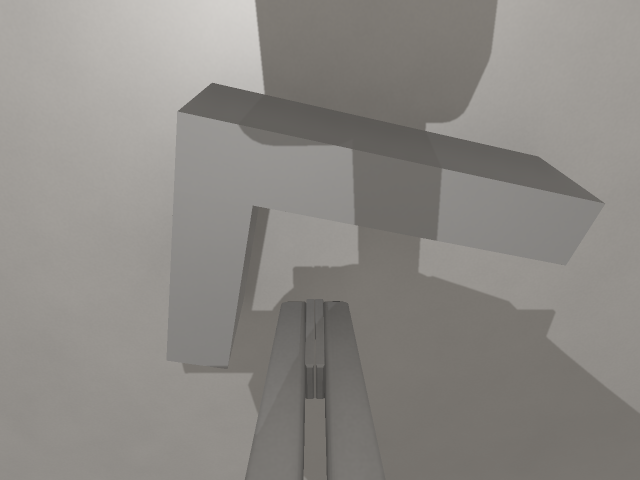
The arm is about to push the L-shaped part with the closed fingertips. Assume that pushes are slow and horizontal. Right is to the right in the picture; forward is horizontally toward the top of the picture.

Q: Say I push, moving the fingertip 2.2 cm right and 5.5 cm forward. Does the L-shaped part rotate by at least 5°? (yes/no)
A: yes
